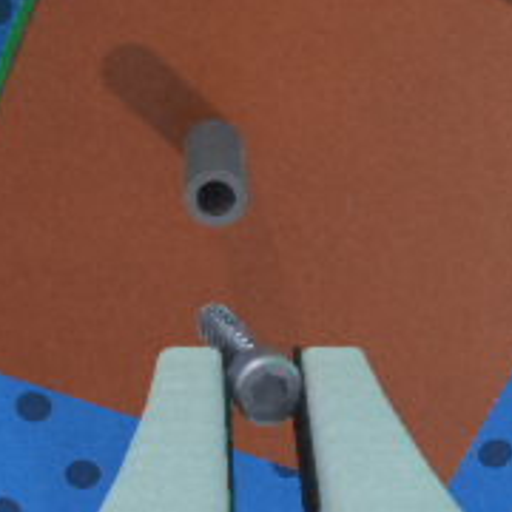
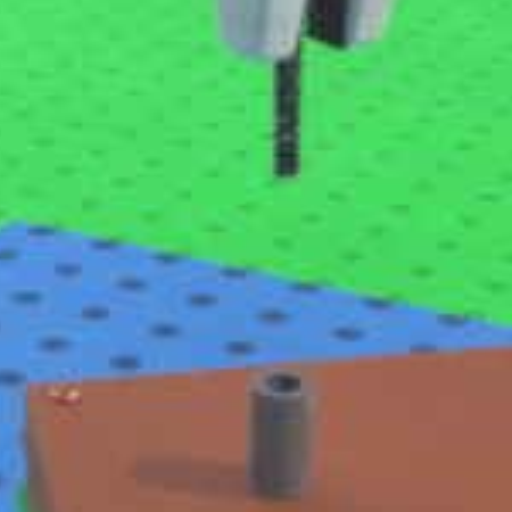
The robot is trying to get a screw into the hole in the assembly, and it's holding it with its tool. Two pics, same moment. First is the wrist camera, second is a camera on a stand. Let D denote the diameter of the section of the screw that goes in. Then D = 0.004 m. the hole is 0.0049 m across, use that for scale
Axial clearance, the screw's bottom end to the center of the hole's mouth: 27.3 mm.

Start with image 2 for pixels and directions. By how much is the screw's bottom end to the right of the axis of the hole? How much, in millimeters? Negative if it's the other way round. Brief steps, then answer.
Tip at [286, 178], hole at [282, 382]
Gap along the axis ≈ 27.3 mm
Pushed straight in, it lands at [278, 384]
Its miss has a component of 4.2 px to the left
Scale that way ≈ 8.1 px/mm
Offset = 4.2 / 8.1 = 0.5 mm
So: -0.5
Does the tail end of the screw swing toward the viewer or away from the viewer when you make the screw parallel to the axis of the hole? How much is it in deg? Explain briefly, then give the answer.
If it were straight, the screw would be seen about 69° from end-on
It's seen about 90° from end-on
Its tail end leans 90 - 69 = 21° away from the viewer, so its tip points toward the viewer
So: 21° toward
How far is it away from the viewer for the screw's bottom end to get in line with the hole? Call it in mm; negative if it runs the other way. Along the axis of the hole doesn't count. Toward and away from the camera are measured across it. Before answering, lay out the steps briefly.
Image 2: tip at [286, 178], hole at [282, 382]
Image 1: tip at [213, 321], hole at [215, 198]
Let g be the gap along the axis, d the offset away from image 2's camera, and s the offset to the right in image 2
s ≈ -0.5 mm
In image 2 it looks 24.0 mm out along the axis: 0.89 g + 0.46 d = 24.0
In image 1 it looks 12.7 mm out along the axis: 0.47 g - 0.68 d + 0.57 s = 12.7
Solving: g = 27.1 mm, d = -0.3 mm
So: 0.3
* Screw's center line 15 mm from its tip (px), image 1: [247, 363]
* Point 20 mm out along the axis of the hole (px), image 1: [218, 284]
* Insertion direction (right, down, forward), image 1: [-0.04, -0.35, 0.93]
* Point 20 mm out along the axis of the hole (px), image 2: [288, 234]
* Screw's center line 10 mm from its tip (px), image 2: [287, 93]
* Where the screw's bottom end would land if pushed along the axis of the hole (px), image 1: [210, 198]
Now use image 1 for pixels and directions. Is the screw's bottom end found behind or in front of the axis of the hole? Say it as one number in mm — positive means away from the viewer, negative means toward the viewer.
0.0
